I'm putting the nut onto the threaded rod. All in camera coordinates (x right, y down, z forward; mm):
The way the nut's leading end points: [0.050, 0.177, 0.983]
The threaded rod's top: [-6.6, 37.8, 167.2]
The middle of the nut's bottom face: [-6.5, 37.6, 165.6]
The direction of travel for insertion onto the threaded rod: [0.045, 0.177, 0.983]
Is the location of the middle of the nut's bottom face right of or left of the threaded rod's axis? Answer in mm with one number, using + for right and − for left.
0
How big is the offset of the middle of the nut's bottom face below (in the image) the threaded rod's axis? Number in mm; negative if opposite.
0
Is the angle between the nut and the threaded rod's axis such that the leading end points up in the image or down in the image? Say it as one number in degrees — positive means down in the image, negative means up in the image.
0
